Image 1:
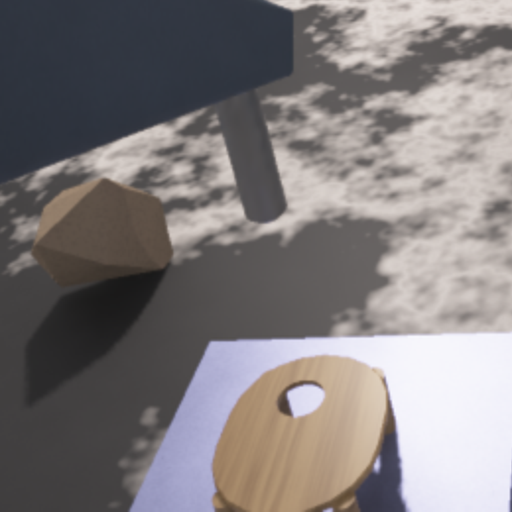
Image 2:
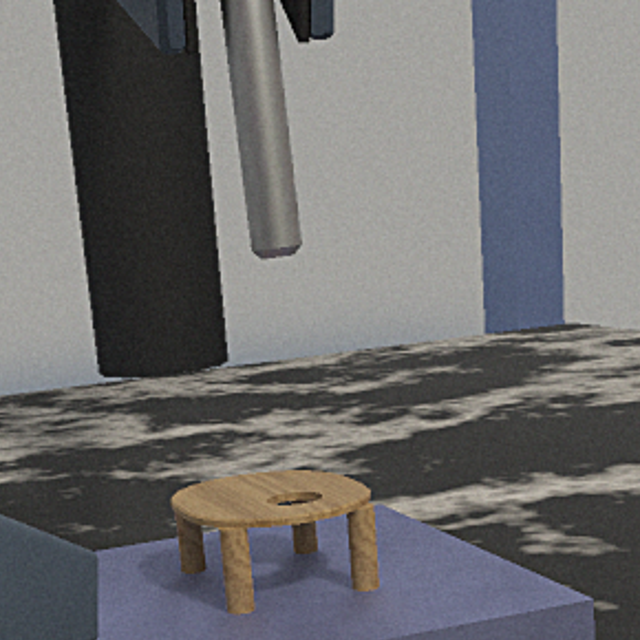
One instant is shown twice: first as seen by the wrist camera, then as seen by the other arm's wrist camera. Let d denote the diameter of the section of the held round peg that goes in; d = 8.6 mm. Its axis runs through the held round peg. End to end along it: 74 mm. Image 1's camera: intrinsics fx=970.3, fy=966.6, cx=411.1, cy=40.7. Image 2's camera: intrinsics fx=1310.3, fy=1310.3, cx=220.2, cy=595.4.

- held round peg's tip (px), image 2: [278, 257]
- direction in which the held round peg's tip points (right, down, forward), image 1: [0.15, 0.89, 0.44]
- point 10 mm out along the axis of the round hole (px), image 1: [290, 362]
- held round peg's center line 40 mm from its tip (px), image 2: [247, 2]
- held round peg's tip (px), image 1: [267, 215]
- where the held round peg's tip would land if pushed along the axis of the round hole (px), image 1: [313, 377]
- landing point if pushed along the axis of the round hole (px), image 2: [298, 505]
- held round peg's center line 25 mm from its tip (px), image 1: [239, 109]
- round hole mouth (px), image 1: [300, 397]
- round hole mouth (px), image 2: [294, 498]
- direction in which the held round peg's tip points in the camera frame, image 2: [0.14, 0.96, 0.26]
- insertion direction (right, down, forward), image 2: [0.10, 0.96, 0.28]

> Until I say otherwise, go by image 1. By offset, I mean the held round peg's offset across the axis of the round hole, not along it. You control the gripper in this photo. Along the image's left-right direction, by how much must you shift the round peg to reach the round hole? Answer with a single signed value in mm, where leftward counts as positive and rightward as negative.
+4 mm

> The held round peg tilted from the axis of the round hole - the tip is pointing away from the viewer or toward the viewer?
away

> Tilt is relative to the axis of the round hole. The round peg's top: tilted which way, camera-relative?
Toward the camera.

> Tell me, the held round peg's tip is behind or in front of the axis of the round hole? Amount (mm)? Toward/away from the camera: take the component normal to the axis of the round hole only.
behind, 5 mm

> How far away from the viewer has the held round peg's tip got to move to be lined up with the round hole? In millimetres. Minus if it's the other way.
-5
